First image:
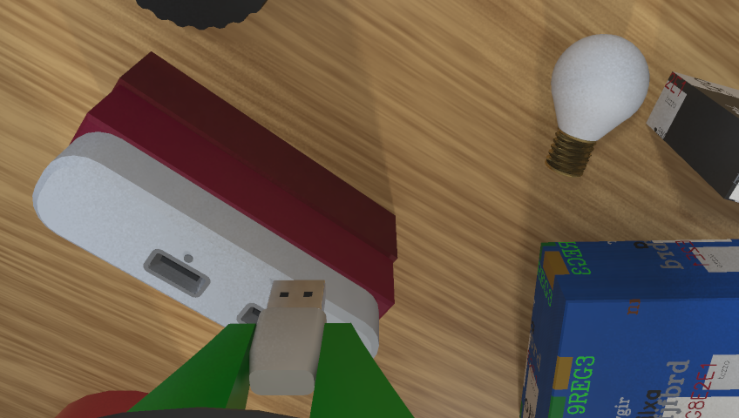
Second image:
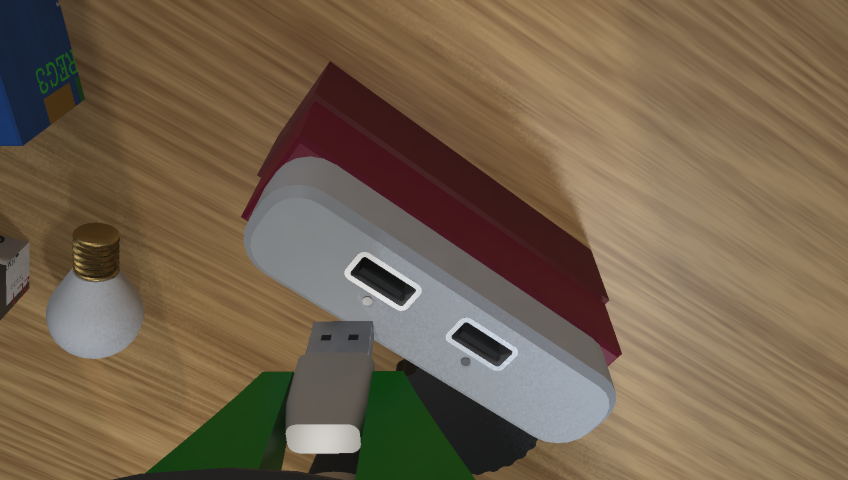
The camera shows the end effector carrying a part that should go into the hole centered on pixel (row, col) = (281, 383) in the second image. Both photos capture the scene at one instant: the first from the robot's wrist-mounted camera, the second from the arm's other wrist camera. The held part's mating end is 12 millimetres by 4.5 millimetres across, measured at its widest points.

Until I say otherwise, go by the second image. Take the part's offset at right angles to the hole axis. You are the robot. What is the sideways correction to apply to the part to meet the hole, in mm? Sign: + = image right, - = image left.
+6 mm
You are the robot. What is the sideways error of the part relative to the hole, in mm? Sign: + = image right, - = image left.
-6 mm
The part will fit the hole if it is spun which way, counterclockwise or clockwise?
clockwise
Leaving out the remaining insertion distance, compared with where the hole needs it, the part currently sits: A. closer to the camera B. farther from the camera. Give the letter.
B
